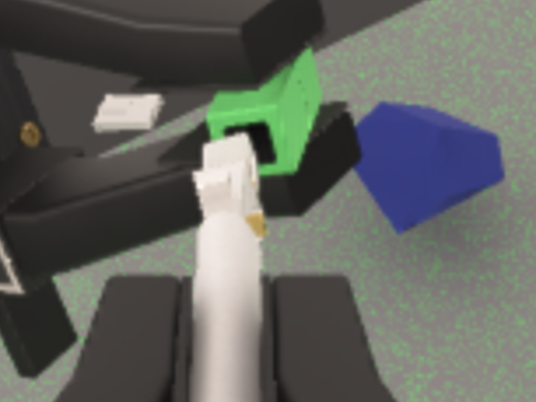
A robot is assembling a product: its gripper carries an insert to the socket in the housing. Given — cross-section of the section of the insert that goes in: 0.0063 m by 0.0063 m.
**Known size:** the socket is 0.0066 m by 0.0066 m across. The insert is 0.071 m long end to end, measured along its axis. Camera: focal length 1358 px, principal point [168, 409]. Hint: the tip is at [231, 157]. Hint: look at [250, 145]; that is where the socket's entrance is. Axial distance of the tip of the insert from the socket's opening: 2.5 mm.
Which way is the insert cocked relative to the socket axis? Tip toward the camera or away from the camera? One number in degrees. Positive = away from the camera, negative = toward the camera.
7
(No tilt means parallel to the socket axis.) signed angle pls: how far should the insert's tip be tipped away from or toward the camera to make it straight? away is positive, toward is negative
-7°
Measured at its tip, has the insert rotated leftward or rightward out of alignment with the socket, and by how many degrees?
Leftward, 10°
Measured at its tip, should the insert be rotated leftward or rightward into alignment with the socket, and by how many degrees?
Rightward, 10°
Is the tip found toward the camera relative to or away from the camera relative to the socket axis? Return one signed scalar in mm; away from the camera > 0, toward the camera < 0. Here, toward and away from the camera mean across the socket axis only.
1
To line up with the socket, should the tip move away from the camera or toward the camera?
toward
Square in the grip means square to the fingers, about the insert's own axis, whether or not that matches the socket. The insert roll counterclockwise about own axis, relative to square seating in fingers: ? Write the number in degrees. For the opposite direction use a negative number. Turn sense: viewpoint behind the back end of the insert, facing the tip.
16
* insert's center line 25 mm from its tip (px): [229, 248]
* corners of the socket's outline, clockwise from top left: [221, 126], [267, 119], [278, 163], [233, 169]
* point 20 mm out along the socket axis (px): [218, 219]
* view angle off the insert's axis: 26°
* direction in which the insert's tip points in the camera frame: [0.05, -0.60, 0.80]
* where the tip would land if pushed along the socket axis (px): [235, 148]
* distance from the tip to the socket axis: 2 mm
